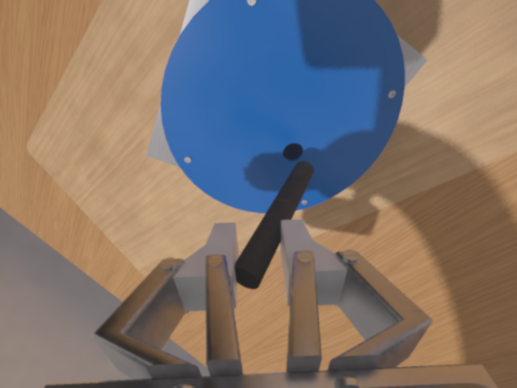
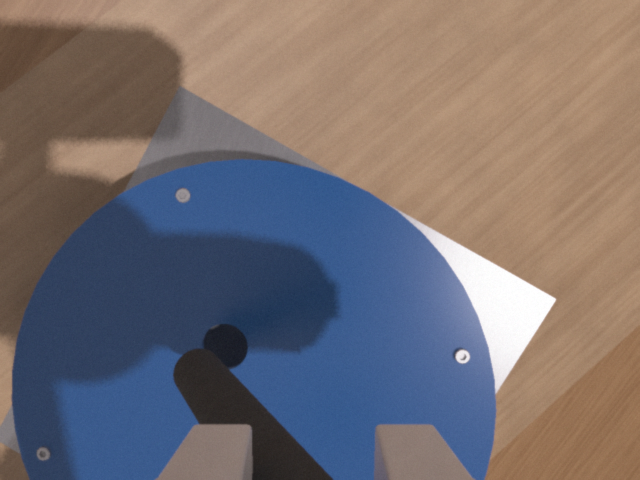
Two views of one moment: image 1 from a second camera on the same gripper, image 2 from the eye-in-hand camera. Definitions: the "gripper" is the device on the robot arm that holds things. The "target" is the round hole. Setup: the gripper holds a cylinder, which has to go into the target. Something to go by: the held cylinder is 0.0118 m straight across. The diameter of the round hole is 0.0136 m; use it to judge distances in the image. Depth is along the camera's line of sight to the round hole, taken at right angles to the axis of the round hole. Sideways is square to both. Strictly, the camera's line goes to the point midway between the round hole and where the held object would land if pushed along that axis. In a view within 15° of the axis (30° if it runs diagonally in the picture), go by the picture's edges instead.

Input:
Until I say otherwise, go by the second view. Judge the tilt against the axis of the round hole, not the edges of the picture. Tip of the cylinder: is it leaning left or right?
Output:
Left.
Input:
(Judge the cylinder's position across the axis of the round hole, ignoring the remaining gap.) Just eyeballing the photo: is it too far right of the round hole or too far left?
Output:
It's too far left.
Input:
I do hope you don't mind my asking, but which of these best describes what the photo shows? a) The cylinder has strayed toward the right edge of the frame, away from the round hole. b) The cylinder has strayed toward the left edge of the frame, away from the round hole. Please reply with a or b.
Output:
b
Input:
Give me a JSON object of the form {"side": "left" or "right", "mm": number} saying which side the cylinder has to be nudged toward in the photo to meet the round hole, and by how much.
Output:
{"side": "right", "mm": 2.1}
